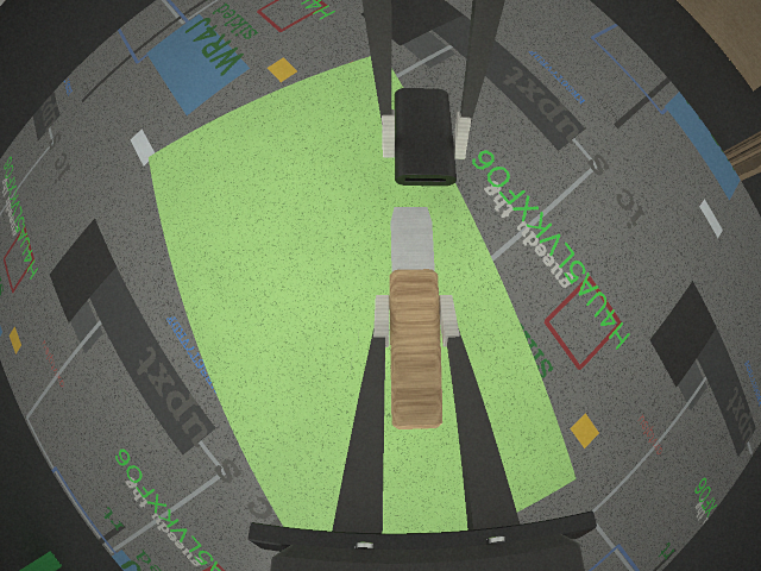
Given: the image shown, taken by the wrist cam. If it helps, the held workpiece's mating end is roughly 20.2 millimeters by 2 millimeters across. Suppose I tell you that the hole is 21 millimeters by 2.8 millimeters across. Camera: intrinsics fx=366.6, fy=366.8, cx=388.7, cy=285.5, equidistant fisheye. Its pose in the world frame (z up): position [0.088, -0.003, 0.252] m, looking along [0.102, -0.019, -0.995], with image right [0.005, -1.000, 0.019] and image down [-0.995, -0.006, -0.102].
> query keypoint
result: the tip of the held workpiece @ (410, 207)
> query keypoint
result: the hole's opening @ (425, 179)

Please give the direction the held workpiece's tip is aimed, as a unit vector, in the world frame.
[0.99, 0.02, -0.13]

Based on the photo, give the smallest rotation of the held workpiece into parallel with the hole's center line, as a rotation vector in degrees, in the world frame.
[0, -1, -1]

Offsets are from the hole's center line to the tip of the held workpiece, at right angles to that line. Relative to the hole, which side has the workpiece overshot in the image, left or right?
Left

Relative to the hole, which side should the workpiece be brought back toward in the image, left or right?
Right

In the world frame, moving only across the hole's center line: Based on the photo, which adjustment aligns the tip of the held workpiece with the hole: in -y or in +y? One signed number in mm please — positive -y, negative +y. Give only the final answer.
8

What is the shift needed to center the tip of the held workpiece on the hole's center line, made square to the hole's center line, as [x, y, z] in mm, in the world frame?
[0.2, -7.8, 1.6]

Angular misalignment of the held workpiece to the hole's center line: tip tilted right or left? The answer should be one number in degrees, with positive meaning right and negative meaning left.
-1

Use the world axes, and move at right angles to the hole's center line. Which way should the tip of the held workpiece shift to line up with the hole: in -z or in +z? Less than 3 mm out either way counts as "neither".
neither

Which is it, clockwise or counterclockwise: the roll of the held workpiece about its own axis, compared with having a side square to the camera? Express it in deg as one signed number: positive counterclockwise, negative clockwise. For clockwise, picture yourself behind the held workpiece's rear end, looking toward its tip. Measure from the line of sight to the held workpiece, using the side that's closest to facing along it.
-4
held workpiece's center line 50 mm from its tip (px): (414, 306)
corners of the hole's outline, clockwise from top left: (405, 178), (446, 179), (445, 181), (404, 181)
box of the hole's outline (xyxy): [404, 178, 446, 181]
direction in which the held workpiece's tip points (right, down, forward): [-0.02, -0.97, 0.23]
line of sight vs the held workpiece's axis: 65 degrees
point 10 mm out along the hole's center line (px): (426, 197)
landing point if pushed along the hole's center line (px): (410, 181)
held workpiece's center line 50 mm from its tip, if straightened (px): (412, 306)
